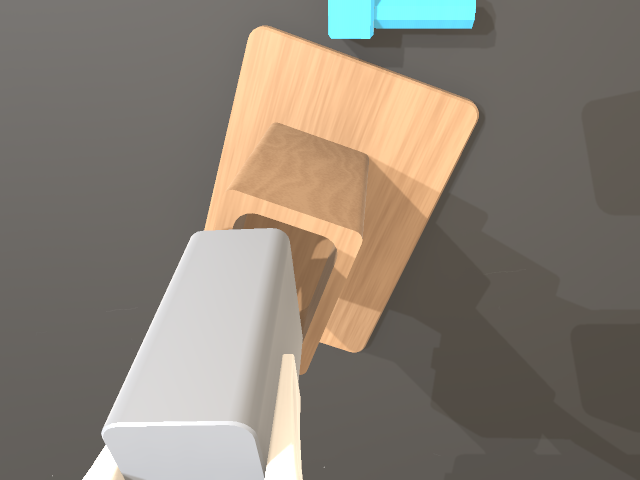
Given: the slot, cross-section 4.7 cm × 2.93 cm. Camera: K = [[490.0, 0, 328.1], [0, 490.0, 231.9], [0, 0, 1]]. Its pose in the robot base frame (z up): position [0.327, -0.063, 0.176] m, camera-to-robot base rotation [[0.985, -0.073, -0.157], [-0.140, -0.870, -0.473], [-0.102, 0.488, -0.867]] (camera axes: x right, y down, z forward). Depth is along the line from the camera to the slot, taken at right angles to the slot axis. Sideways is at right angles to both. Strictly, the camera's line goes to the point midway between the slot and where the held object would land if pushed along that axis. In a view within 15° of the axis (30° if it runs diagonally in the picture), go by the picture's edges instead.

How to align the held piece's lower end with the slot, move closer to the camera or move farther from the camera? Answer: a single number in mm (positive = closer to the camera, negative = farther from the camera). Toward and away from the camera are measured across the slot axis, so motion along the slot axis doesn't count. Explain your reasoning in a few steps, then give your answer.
Leading end at (250, 293), slot at (268, 292)
Gap along the axis ≈ 3.7 mm
Pushed straight in, it lands at (253, 285)
Its miss has a component of 0.7 px closer to the camera
Scale that way ≈ 2.76 px/mm
Offset = 0.7 / 2.76 = 0.3 mm
Final answer: -0.3
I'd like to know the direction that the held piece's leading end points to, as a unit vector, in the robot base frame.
[-0.06, 0.09, -0.99]
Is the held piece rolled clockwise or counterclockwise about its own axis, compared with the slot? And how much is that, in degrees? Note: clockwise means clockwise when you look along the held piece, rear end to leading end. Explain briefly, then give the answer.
Across its leading end, its midline runs from (206, 294) to (295, 292)
Matched to the slot, that would run from (205, 281) to (293, 304)
So it's rolled about 22° counterclockwise
Final answer: Counterclockwise, 22°
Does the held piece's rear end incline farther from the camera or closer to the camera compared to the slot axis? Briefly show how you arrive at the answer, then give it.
If it were straight, the held piece would be seen about 39° from end-on
It's seen about 42° from end-on
Its rear end leans 42 - 39 = 3° farther from the camera, so its leading end points closer to the camera
Final answer: Farther
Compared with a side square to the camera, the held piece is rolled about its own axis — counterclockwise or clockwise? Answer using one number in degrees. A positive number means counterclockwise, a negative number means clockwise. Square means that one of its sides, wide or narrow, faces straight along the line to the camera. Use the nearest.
+19
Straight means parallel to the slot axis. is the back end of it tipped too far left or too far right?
right
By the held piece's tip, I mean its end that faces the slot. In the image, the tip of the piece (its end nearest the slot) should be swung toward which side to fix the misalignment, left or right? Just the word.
right
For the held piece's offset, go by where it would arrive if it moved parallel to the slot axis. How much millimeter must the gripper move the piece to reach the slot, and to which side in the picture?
4.7 mm to the right
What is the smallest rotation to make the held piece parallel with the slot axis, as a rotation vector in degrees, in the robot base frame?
[-5, -3, 0]
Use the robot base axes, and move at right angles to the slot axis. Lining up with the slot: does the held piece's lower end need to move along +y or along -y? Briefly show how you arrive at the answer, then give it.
Move right ≈ 4.7 mm, along [0.88, -0.48, 0.00]
Move farther from the camera ≈ 0.2 mm, along [-0.48, -0.88, 0.00]
y: 4.7 × -0.48 + 0.2 × -0.88 = -2.4 mm
Final answer: -y
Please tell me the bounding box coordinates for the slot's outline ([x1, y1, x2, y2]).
[204, 207, 343, 362]
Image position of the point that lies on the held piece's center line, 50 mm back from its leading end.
(209, 462)
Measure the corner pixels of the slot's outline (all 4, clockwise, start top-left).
(238, 207), (343, 243), (294, 362), (204, 334)
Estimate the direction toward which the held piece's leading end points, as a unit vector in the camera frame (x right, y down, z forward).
[0.03, -0.56, 0.83]
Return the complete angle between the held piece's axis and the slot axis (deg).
6°
